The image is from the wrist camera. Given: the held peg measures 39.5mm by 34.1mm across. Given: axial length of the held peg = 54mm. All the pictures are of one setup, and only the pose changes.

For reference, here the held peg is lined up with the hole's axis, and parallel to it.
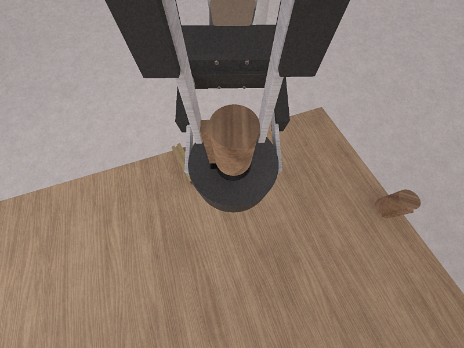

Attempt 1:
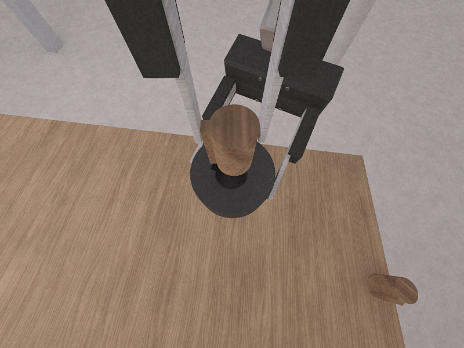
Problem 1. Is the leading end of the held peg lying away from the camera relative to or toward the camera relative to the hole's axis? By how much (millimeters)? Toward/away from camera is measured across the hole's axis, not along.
away, 5 mm
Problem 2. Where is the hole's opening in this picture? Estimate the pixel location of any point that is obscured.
(231, 172)
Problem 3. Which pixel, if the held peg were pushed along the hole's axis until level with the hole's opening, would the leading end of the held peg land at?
(233, 168)
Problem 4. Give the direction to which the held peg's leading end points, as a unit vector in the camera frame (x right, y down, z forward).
[0.01, 0.34, 0.94]

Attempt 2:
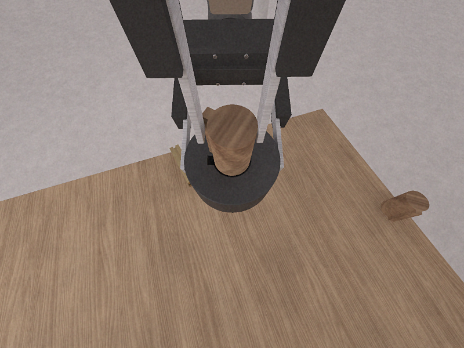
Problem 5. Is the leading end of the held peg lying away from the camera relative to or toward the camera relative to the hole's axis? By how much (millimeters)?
0 mm
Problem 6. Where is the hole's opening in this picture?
(232, 159)
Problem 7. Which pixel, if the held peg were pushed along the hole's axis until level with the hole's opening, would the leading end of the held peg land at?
(232, 159)
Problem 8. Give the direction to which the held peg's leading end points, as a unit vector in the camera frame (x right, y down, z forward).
[0.00, 0.33, 0.94]

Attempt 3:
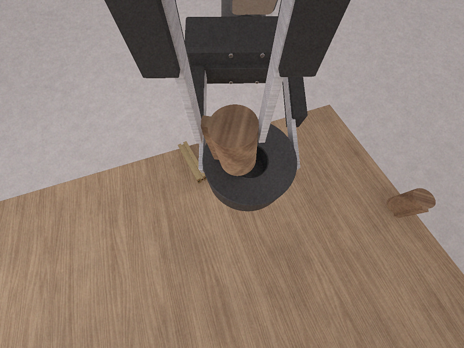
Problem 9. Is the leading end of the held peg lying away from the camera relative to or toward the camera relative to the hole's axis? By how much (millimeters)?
toward, 3 mm
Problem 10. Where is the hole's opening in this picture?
(249, 160)
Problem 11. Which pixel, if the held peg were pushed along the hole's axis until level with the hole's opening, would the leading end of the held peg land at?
(237, 160)
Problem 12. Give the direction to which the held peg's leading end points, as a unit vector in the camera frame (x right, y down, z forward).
[0.09, 0.34, 0.94]

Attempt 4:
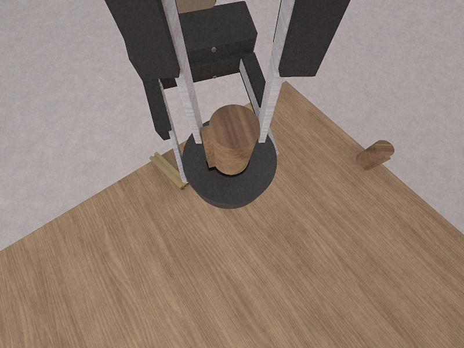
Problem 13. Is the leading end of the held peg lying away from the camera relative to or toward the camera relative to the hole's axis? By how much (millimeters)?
0 mm
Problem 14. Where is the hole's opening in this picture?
(230, 159)
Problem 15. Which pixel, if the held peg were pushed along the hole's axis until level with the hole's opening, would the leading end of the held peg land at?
(230, 159)
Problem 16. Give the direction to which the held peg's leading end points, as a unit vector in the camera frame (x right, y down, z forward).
[-0.05, 0.31, 0.95]

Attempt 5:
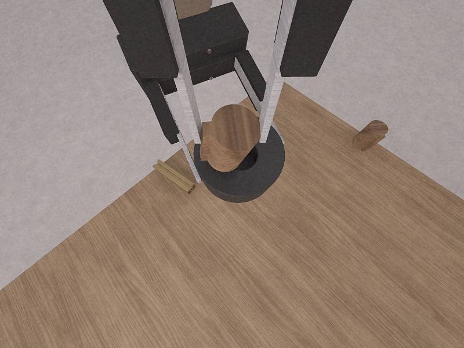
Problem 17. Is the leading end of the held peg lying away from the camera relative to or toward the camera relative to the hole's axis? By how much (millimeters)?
toward, 6 mm
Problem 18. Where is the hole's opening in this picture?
(240, 153)
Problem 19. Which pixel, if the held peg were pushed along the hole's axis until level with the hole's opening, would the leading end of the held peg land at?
(224, 157)
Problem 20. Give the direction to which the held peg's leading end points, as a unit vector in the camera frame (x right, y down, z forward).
[-0.20, 0.24, 0.95]

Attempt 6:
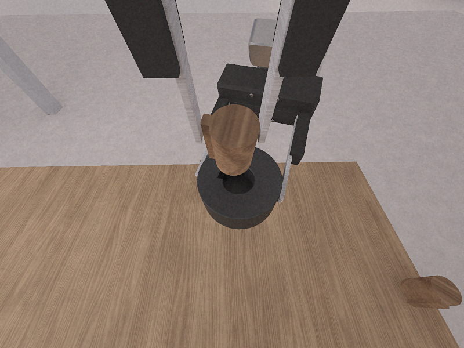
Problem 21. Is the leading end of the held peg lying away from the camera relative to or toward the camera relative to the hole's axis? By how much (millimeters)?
away, 5 mm
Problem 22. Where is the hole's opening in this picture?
(238, 178)
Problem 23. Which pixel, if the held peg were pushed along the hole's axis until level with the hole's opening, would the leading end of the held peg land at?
(234, 174)
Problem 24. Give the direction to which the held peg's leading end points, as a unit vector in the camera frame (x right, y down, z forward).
[0.00, 0.33, 0.94]

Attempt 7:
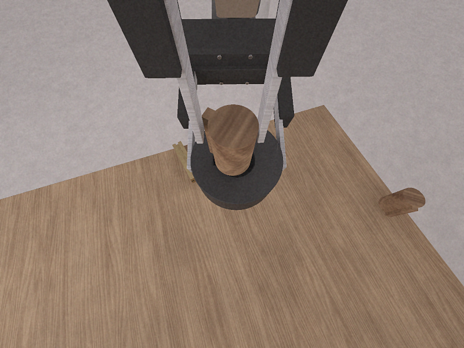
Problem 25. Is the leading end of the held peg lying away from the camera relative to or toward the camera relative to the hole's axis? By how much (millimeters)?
toward, 2 mm
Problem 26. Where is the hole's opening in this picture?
(236, 159)
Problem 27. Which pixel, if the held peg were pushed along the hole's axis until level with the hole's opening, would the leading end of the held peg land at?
(232, 161)
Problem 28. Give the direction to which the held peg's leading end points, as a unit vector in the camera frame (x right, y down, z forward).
[0.00, 0.33, 0.94]
